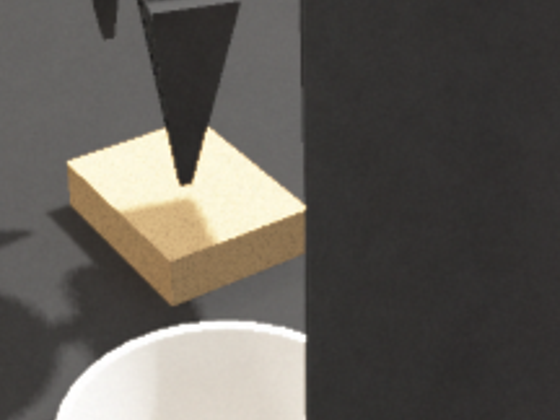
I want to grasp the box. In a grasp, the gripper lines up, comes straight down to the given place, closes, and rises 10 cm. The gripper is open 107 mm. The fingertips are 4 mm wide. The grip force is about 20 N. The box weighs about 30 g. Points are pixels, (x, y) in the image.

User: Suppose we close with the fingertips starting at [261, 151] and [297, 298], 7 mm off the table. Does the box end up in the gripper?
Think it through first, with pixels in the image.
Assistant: Way in: clear.
The fingers overlap it by 14 mm from their tips.
They meet a corner or a slope.
That's too steep for friction to hold.
Answer: No
